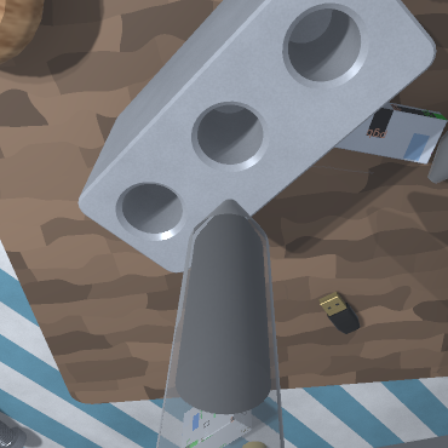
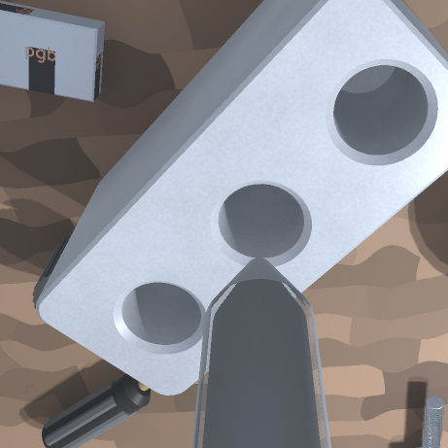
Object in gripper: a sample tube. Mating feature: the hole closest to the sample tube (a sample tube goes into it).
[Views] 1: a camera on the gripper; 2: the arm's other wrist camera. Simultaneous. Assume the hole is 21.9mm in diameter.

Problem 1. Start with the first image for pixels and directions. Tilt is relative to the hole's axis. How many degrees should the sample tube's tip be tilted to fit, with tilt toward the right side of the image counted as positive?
-2°
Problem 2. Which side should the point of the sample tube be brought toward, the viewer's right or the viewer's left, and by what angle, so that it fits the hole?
The viewer's left, 2°
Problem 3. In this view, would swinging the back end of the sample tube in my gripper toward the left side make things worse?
Yes
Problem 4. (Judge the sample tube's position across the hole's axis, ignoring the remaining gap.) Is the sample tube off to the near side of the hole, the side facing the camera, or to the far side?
far
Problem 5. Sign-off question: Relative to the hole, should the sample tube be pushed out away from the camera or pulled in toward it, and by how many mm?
In toward the camera, 7.2 mm
